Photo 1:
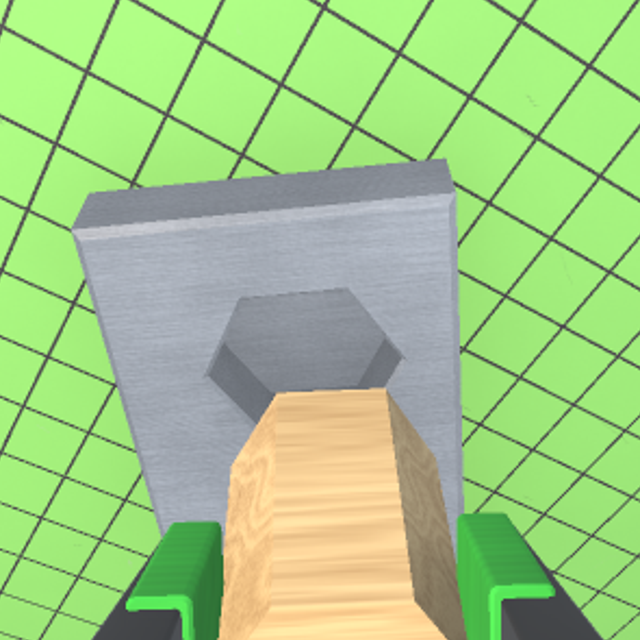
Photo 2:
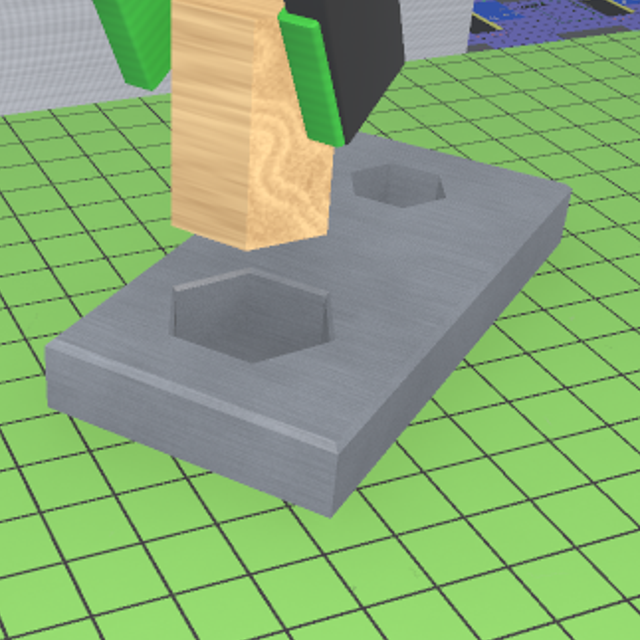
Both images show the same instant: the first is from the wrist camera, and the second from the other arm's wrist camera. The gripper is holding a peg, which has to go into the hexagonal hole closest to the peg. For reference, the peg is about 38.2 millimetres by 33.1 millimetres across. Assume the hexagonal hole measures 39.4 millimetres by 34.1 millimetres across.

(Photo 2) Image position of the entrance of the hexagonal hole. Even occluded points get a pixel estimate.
[251, 312]
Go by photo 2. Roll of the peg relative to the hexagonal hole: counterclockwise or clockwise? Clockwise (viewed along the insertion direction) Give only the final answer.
clockwise
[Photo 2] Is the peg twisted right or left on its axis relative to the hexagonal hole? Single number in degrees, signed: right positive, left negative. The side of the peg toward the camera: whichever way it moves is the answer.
-4.4
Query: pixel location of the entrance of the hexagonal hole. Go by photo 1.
[304, 369]
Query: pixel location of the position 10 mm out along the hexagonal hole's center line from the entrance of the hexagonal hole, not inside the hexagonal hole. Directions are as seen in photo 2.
[253, 273]
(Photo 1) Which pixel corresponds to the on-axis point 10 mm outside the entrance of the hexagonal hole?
[304, 400]
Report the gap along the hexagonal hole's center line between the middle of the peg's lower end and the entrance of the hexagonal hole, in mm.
21 mm
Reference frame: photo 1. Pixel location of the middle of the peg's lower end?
[333, 462]
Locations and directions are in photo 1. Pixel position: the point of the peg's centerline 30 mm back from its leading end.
[340, 586]
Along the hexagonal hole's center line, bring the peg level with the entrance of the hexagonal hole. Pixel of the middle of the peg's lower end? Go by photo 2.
[247, 293]
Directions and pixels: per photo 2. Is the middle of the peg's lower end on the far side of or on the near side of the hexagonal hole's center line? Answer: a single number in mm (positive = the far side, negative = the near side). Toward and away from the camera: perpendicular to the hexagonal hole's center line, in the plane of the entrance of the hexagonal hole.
+8
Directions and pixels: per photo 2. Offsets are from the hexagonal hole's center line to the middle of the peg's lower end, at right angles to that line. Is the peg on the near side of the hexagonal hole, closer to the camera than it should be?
No
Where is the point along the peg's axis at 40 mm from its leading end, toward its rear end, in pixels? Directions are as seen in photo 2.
[259, 27]
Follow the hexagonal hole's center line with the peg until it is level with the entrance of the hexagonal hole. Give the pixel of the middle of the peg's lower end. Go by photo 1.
[332, 394]
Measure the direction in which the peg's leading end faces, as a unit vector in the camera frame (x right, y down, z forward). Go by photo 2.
[-0.01, 0.81, 0.59]
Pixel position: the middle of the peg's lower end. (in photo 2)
[251, 210]
